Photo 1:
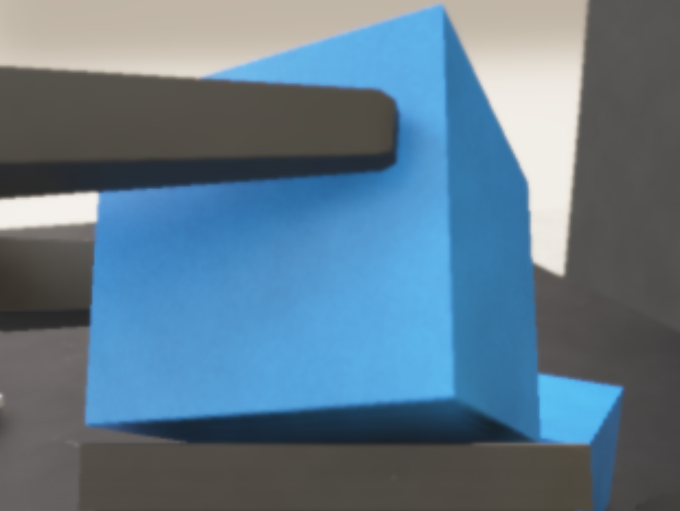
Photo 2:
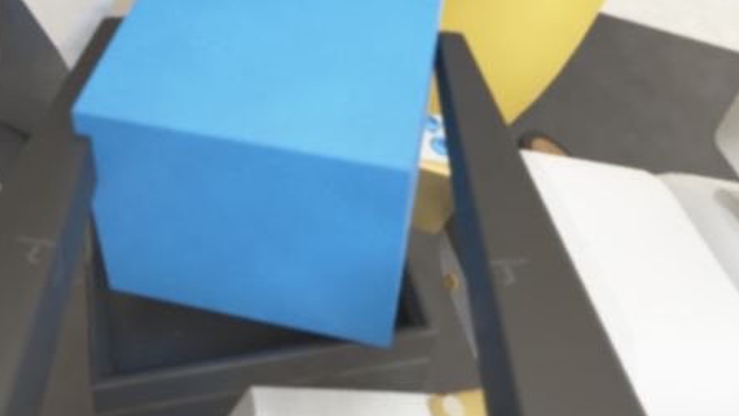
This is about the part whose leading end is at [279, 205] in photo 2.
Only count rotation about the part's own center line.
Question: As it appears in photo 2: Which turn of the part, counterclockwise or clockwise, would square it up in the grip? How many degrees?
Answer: Counterclockwise, 11.7°

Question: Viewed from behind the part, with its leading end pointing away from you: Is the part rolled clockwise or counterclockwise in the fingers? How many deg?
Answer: Clockwise, 11.7°

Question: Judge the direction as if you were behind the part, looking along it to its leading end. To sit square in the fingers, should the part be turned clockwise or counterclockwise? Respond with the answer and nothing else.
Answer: Counterclockwise
